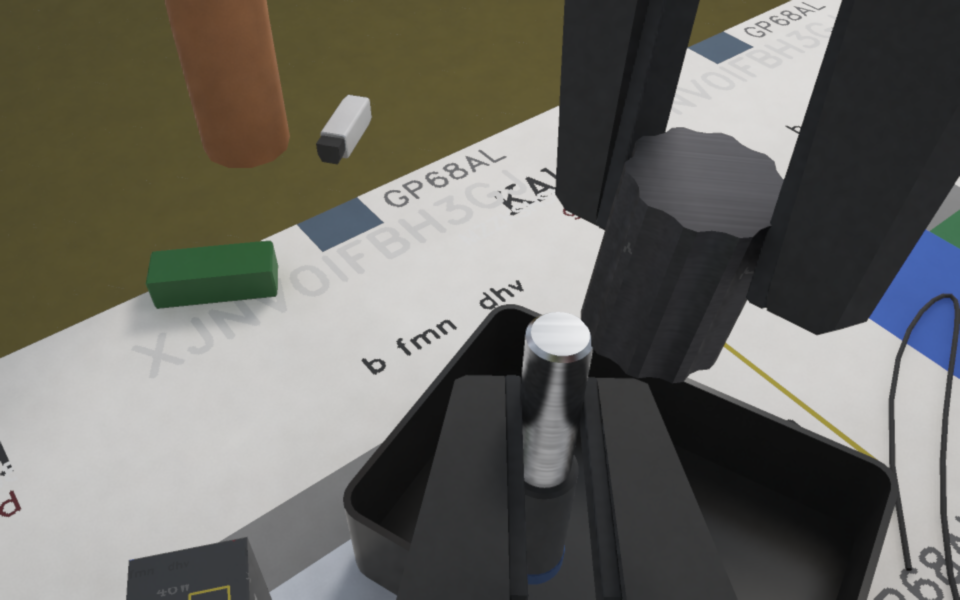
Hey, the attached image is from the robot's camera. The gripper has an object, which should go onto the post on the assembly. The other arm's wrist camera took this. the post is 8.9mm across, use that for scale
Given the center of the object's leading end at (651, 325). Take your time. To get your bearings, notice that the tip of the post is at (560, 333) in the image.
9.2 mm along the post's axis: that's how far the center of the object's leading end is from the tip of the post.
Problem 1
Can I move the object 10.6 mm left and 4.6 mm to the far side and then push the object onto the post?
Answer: Not yet. Tilt the object's back end 5 deg left, pivoting on its leading end. Then make that move, and guide it straight on.

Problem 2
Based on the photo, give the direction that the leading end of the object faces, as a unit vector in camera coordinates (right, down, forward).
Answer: [-0.11, 0.67, 0.73]

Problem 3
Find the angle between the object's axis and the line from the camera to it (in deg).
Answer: 44 deg

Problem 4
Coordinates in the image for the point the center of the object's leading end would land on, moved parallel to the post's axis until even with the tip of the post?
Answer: (638, 376)

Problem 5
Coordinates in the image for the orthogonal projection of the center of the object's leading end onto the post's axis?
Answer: (567, 282)

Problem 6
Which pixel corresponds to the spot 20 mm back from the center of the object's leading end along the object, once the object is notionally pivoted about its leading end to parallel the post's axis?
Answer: (685, 188)
